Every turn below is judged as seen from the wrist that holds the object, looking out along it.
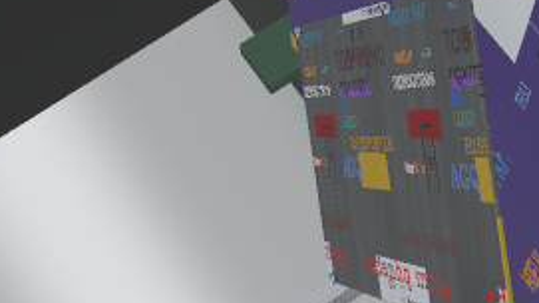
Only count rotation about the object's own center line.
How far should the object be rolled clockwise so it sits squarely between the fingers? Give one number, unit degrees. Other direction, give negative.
9.5
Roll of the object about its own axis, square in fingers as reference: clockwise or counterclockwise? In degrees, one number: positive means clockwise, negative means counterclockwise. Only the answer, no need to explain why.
-9.5
